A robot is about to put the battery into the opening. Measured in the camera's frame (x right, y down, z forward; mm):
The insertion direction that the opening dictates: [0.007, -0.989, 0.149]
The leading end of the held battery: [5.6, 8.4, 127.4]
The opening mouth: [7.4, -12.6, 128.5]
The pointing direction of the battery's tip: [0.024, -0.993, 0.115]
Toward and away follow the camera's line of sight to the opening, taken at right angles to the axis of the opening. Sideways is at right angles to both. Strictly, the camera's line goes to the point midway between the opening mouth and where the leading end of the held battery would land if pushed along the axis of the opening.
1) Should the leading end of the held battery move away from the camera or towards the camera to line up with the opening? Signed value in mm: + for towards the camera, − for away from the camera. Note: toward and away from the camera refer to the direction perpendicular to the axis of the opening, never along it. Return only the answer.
1.9
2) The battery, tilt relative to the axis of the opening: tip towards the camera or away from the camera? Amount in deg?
Towards, 2°
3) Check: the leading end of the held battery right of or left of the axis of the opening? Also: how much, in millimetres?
Left, 1.8 mm
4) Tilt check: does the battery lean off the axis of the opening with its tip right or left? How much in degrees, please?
Right, 1°
